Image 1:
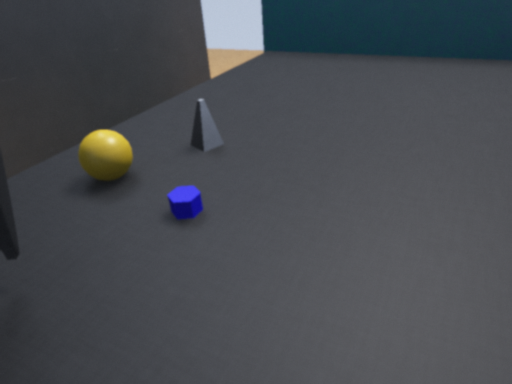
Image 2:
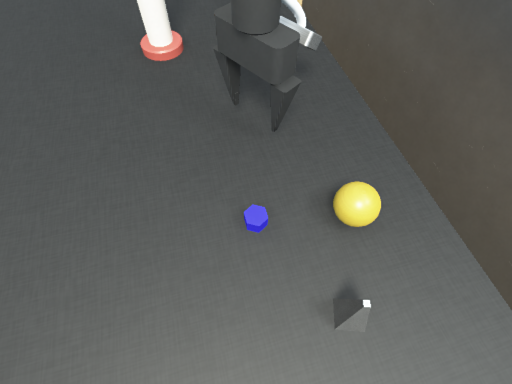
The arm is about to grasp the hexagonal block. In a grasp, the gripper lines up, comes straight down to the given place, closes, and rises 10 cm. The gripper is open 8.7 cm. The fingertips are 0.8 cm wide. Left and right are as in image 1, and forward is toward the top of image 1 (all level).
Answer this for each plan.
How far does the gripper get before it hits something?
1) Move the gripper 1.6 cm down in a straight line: All the way
